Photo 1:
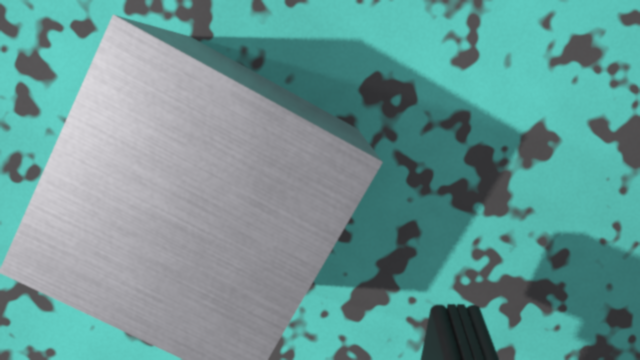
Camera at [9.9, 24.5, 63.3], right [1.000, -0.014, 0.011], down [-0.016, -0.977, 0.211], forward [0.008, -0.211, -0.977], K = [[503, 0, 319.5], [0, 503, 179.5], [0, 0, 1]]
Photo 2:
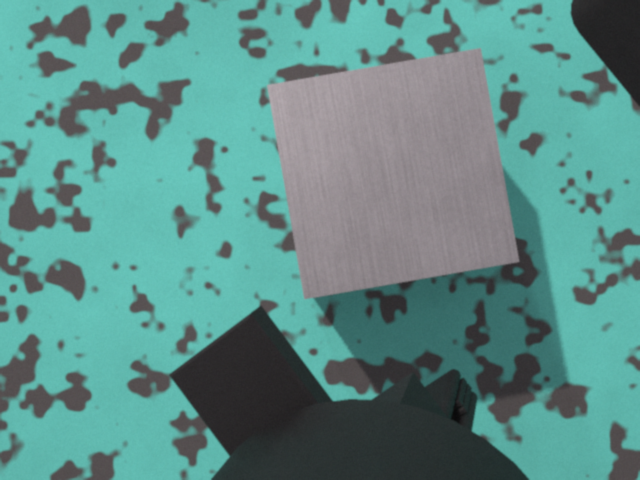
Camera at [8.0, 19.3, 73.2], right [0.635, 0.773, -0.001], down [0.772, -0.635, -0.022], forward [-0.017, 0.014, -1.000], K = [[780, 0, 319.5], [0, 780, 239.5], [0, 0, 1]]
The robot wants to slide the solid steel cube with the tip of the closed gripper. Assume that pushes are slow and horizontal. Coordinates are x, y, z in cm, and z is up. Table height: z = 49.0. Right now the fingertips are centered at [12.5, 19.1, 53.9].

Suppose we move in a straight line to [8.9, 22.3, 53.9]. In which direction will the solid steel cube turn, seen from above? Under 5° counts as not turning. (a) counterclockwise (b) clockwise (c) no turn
a
